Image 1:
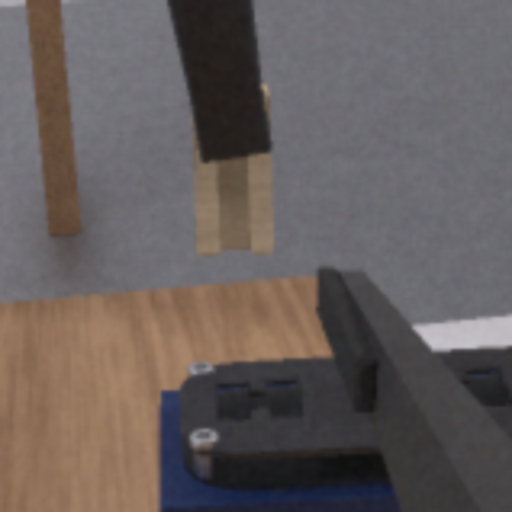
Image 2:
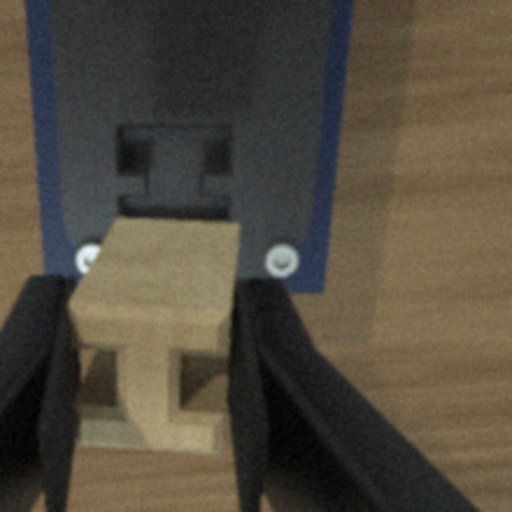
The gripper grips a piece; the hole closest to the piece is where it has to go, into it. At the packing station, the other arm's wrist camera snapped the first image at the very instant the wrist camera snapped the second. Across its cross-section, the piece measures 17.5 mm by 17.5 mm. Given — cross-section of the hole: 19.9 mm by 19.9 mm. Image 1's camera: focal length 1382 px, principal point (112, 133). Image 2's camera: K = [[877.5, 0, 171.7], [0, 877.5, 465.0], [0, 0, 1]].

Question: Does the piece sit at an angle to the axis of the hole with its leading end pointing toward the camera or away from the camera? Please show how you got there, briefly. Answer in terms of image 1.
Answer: If it were straight, the piece would be seen about 69° from end-on
It's seen about 75° from end-on
Its tail end leans 75 - 69 = 6° away from the camera, so its leading end points toward the camera
Answer: Toward
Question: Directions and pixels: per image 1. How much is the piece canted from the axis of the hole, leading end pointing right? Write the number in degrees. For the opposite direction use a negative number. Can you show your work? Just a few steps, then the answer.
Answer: Leading end at (234, 247)
20 mm back along its center line: (231, 164)
If it were straight, that would be at (229, 166)
The difference has a component of 2.2 px right
At about 4.34 px/mm, that's 2.2 / 4.34 = 0.5 mm
Its tail end leans asin(0.5 / 20) = 1° that way, so its leading end points left
Answer: -1
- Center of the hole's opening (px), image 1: (258, 398)
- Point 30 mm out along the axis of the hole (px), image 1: (252, 283)
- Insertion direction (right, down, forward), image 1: [0.08, 0.96, 0.27]
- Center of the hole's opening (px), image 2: (174, 185)
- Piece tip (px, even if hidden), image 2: (177, 277)
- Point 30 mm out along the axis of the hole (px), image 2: (176, 234)
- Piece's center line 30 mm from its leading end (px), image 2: (155, 356)
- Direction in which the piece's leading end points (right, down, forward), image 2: [0.09, -0.50, 0.86]
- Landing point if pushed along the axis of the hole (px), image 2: (174, 205)
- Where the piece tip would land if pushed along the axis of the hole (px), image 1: (243, 399)
